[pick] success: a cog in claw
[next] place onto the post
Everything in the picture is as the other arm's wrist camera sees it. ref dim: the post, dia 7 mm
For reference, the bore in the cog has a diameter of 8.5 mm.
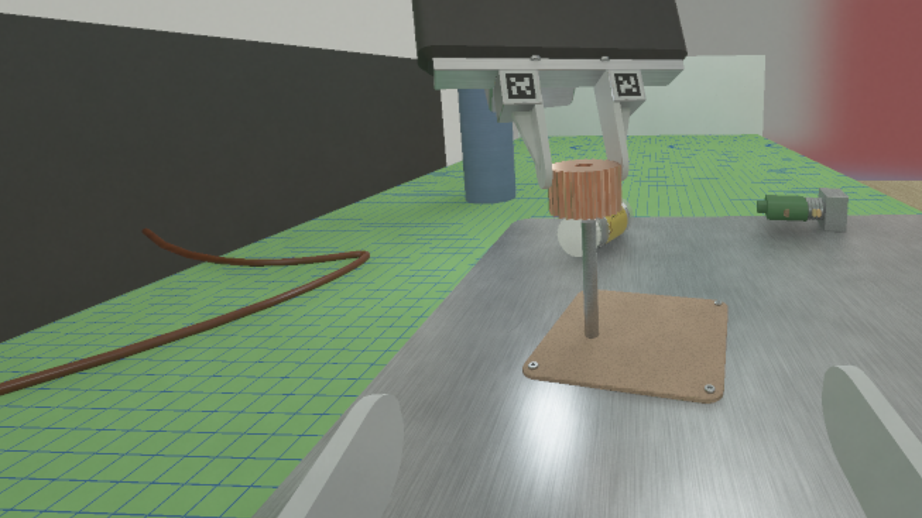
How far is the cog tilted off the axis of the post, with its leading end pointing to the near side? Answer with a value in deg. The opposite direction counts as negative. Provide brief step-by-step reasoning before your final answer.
If it were straight, the cog would be seen about 75° from end-on
It's seen about 74° from end-on
Its tail end leans 75 - 74 = 1° to the near side, so its leading end points to the far side
So: -1
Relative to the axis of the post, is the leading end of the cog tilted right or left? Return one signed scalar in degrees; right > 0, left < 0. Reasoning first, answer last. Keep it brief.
Leading end at (585, 209)
20 mm back along its center line: (584, 167)
If it were straight, that would be at (584, 167)
The difference has a component of 0.5 px left
At about 2.18 px/mm, that's 0.5 / 2.18 = 0.2 mm
Its tail end leans asin(0.2 / 20) = 1° that way, so its leading end points right
So: 1
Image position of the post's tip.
(588, 221)
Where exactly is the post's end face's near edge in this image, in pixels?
(588, 223)
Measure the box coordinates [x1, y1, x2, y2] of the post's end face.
[581, 219, 596, 223]
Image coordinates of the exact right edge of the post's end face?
(596, 220)
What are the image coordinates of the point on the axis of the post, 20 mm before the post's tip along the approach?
(587, 179)
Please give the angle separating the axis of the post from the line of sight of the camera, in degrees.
74°
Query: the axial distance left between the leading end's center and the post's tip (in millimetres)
5.4 mm
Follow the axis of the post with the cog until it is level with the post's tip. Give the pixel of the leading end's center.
(586, 220)
